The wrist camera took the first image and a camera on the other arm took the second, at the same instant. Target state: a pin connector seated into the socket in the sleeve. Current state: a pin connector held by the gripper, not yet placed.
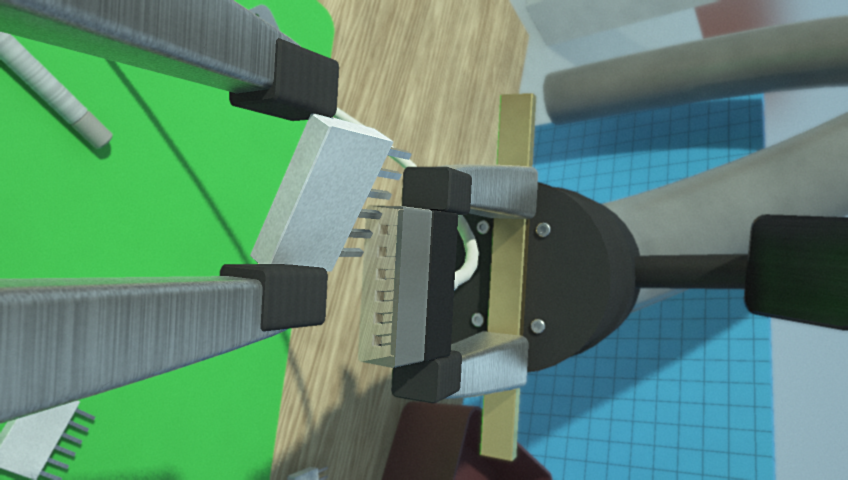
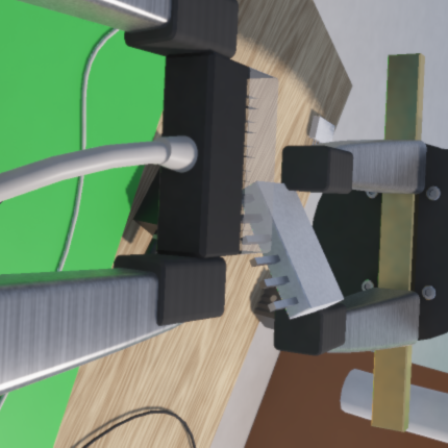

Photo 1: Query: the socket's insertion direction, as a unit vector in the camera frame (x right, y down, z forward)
[0.57, 0.03, 0.82]

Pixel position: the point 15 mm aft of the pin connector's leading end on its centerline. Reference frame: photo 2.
[282, 248]

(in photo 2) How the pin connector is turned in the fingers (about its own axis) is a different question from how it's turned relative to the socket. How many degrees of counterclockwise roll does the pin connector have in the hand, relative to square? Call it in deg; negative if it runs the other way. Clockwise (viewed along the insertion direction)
-29

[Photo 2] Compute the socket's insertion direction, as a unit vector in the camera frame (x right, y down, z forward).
[-0.41, -0.02, -0.91]

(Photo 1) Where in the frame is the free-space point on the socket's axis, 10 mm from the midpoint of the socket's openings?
[350, 286]

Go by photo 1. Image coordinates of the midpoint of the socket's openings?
[380, 285]

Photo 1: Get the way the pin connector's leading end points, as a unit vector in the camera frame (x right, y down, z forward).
[0.57, 0.02, 0.82]

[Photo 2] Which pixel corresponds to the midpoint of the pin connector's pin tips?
[248, 251]

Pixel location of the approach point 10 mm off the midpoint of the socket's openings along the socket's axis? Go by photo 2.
[275, 168]

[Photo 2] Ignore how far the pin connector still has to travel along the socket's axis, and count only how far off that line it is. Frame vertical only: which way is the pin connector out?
Toward the bottom

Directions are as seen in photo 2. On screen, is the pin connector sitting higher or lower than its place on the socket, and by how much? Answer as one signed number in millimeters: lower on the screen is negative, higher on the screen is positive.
-18 mm

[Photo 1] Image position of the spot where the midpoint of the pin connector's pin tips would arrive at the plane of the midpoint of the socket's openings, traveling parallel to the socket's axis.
[384, 205]

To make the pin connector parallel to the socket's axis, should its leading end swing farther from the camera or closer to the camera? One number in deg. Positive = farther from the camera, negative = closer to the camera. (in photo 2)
0

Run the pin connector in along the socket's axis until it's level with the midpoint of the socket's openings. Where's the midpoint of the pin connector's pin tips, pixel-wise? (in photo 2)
[248, 251]

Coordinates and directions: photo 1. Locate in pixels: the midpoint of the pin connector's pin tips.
[383, 205]

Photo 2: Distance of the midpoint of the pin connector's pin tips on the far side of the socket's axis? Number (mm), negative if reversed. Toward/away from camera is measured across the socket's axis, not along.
0

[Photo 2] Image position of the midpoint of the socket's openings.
[252, 164]

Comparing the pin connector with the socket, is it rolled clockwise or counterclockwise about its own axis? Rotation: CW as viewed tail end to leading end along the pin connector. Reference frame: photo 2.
Clockwise

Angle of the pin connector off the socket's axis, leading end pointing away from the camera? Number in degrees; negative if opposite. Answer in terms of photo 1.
0

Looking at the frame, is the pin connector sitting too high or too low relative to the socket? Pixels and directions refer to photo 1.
Too high

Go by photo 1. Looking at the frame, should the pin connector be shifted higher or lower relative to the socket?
Lower
